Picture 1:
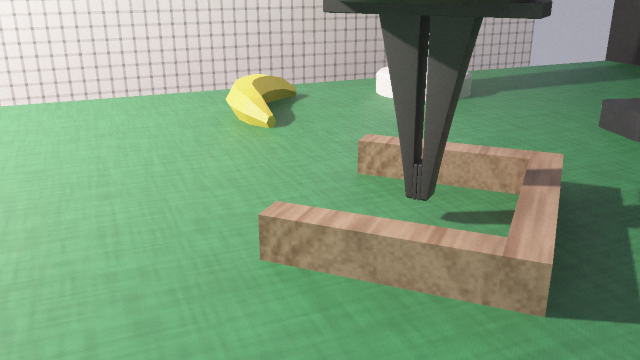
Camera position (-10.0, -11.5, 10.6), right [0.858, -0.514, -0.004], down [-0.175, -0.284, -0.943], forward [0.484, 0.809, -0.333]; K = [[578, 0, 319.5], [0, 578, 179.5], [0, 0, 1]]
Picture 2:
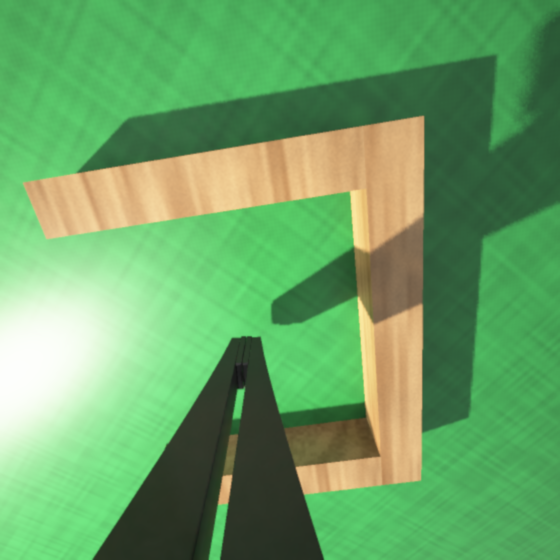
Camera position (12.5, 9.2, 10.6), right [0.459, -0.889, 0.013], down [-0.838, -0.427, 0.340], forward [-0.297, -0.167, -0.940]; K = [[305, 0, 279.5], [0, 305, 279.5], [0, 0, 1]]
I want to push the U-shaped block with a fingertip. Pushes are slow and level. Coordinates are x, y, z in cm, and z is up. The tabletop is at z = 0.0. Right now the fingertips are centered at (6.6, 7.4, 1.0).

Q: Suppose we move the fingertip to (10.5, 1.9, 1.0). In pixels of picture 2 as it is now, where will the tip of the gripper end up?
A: (434, 323)

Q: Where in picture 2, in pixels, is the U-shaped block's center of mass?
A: (302, 339)

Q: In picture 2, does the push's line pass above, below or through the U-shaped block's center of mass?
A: Through it

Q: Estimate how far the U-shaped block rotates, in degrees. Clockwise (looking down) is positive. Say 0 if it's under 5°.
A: 0
